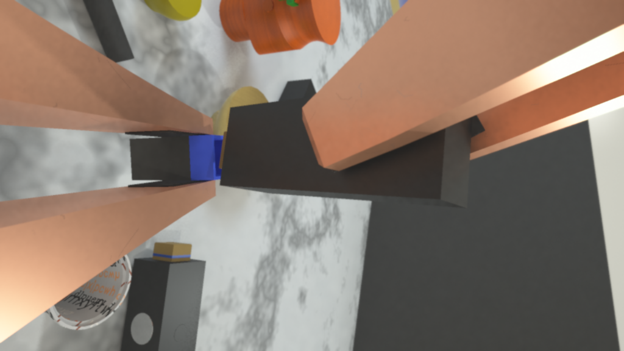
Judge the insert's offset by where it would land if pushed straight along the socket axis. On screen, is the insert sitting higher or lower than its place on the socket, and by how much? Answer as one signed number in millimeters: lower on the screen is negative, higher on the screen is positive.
+1 mm
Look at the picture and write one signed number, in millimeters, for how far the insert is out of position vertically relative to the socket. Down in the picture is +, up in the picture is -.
-1 mm
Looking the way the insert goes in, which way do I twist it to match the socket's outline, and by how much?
Counterclockwise, 12.0°
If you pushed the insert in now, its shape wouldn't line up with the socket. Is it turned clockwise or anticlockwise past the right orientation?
It's turned clockwise past it.
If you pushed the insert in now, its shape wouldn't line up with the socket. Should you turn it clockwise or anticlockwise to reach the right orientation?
Turn it anticlockwise.
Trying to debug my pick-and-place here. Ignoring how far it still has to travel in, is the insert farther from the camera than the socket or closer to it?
Closer
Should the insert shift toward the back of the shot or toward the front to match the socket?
Toward the back
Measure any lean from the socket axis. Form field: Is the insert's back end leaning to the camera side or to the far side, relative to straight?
The back end leans 18.5° to the camera side.
